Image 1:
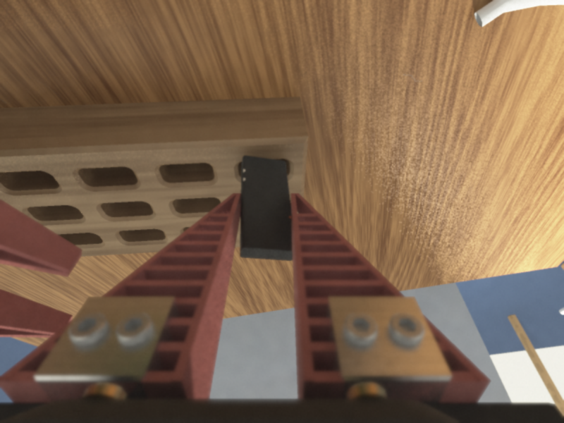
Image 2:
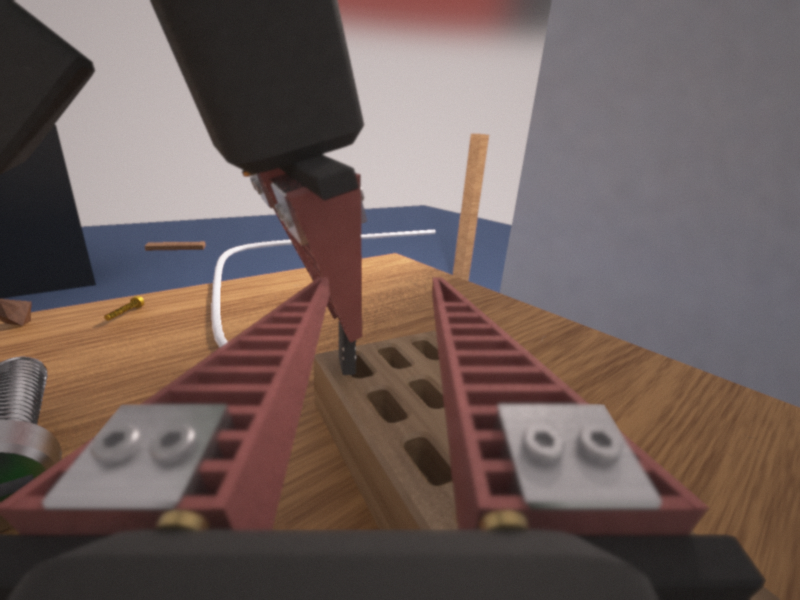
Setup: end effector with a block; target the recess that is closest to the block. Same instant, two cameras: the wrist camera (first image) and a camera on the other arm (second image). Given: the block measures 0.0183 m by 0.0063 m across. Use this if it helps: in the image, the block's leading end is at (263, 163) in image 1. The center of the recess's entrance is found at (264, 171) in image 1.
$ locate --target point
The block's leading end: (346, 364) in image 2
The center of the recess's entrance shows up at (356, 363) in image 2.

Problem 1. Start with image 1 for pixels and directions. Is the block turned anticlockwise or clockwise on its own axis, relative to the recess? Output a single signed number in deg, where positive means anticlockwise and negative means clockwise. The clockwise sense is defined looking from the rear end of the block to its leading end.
-14
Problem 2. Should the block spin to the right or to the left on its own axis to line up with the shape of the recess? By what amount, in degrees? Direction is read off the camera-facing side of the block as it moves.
14° left
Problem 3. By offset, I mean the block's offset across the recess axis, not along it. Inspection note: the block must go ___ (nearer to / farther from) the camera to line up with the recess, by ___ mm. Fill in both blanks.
Farther from, 5 mm
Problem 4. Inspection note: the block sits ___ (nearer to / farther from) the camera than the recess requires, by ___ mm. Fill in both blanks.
Nearer to, 5 mm
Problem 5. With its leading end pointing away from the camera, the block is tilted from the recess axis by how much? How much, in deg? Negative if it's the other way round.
0
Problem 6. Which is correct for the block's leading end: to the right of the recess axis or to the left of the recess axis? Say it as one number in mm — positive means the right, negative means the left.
0
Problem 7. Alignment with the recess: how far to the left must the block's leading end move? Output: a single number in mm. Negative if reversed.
0
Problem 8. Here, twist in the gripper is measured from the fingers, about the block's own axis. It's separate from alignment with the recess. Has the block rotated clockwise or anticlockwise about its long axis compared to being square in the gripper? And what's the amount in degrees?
14° clockwise
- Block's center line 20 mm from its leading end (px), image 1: (265, 198)
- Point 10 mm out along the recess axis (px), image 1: (265, 188)
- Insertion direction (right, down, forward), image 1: [-0.07, -0.76, 0.64]
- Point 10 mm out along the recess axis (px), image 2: (357, 346)
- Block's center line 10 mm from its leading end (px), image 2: (346, 347)
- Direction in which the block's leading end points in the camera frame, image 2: [-0.07, 0.92, 0.38]
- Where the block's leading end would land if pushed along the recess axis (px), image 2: (346, 366)
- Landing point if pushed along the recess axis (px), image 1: (263, 162)
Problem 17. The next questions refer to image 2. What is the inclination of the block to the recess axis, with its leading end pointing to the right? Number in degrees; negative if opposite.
0
